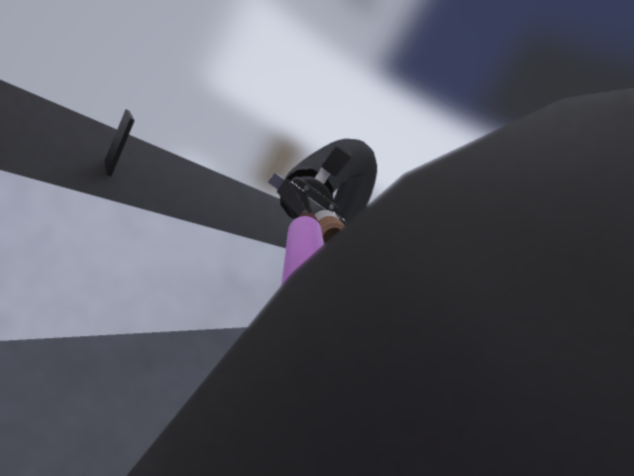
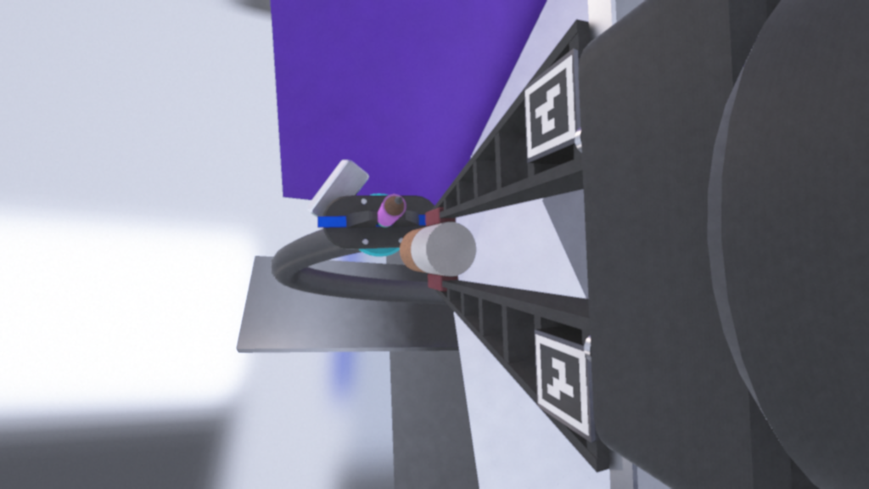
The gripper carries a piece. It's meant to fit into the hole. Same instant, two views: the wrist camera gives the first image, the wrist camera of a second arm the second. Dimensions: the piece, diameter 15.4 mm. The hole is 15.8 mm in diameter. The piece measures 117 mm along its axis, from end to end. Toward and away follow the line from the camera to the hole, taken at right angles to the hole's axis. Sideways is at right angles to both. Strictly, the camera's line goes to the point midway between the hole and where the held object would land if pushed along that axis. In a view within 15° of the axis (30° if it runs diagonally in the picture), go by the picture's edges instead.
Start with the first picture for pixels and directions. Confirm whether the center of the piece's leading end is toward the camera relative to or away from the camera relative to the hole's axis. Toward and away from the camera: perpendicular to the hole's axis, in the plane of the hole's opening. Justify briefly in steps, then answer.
The first picture: leading end at [304, 211], hole at [334, 239]
The second picture: leading end at [400, 198], hole at [420, 250]
Let g be the gap along the axis, d the offset away from the first picture's camera, and s the offset to the right in the first picture
s ≈ -8.3 mm
In the first picture it looks -22.2 mm out along the axis: 0.33 g + 0.94 d + 0.06 s = -22.2
In the second picture it looks 10.0 mm out along the axis: 0.28 g - 0.43 d + 0.86 s = 10.0
Solving: g = 16.7 mm, d = -29.0 mm
Final answer: toward

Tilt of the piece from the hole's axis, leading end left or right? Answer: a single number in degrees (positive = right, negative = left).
+6

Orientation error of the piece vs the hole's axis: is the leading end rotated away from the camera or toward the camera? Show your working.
Leading end at [304, 211]
50 mm back along its center line: [305, 246]
If it were straight, that would be at [313, 235]
The difference has a component of 6.7 px away from the camera
At about 2.36 px/mm, that's 6.7 / 2.36 = 2.8 mm
Its tail end leans asin(2.8 / 50) = 3° that way, so its leading end points toward the camera
Final answer: toward

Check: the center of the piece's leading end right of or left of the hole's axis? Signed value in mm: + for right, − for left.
-8.3
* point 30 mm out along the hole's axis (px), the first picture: [343, 254]
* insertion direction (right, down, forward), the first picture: [-0.10, -0.27, 0.96]
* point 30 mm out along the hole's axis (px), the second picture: [405, 250]
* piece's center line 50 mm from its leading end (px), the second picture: [392, 209]
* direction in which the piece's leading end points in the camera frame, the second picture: [0.21, -0.03, -0.98]
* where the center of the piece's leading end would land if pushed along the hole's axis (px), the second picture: [407, 193]
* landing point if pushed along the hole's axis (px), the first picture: [302, 206]

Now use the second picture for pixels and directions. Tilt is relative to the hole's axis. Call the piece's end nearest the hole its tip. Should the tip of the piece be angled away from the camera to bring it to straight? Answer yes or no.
yes

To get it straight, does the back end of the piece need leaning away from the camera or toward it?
Toward the camera
